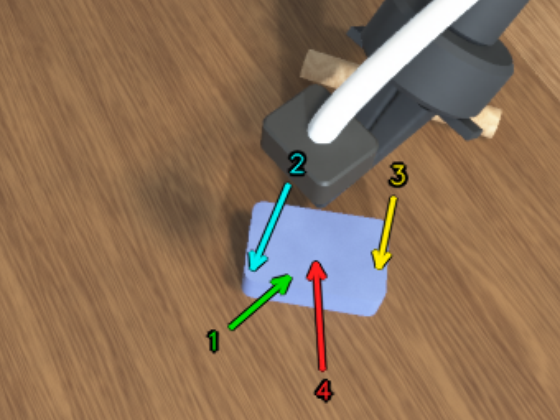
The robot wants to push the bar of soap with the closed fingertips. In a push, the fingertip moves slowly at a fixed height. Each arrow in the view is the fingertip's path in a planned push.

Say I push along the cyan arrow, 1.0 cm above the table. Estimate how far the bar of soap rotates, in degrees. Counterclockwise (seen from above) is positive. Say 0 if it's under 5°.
41
